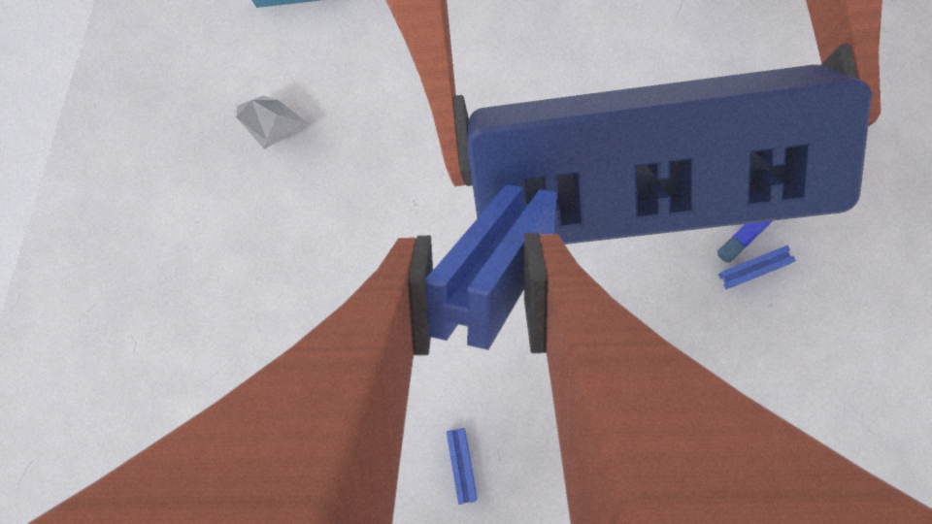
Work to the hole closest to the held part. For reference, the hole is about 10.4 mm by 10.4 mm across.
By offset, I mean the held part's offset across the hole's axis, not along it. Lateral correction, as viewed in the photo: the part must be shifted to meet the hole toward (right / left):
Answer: Right

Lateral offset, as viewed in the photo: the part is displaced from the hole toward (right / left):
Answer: Left

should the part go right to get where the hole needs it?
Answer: yes

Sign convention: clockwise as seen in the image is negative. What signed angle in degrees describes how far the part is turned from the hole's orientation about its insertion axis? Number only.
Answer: -9

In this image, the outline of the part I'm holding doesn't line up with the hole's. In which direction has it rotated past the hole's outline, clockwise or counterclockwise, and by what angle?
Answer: Clockwise, 9°.

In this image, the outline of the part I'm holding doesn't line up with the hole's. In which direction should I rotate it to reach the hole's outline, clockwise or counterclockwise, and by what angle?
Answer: Counterclockwise, 9°.

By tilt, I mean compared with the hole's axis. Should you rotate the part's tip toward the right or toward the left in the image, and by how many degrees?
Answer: Toward the left, 20°

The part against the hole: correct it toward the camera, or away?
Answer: away

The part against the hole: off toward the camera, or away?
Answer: toward the camera

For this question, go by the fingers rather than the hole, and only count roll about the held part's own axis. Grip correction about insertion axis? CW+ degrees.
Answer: -2°

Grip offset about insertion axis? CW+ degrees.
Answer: +2°
